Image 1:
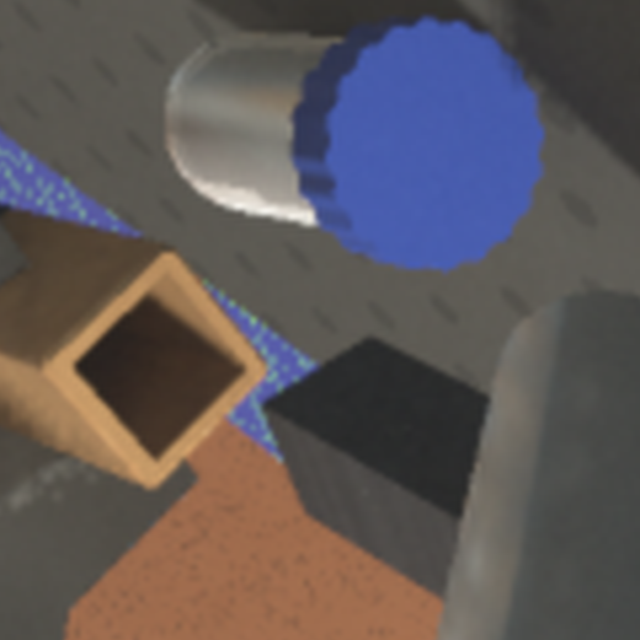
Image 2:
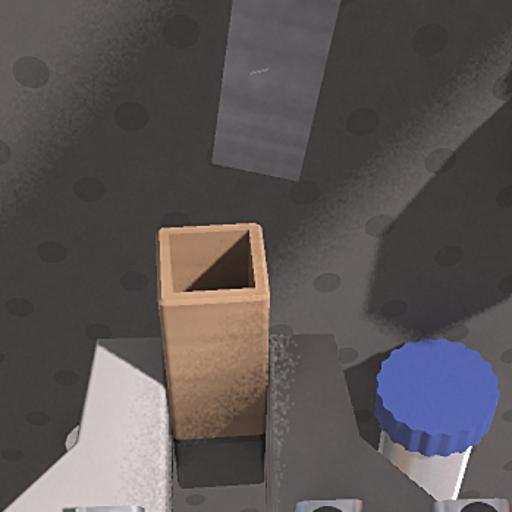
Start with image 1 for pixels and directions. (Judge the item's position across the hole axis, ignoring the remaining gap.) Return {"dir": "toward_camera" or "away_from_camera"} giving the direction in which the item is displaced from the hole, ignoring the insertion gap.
{"dir": "away_from_camera"}
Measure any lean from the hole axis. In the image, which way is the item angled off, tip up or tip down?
Tip up
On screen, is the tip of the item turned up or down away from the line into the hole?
up
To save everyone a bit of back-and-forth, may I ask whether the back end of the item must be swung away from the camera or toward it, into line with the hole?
Toward
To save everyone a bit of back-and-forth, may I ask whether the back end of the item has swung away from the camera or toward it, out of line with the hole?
Away
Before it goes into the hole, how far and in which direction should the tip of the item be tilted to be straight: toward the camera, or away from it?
5° away from the camera
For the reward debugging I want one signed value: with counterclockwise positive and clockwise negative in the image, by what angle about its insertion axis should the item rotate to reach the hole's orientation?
13°
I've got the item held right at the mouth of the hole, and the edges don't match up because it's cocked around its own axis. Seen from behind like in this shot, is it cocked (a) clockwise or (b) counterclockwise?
a
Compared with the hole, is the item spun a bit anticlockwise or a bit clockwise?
clockwise
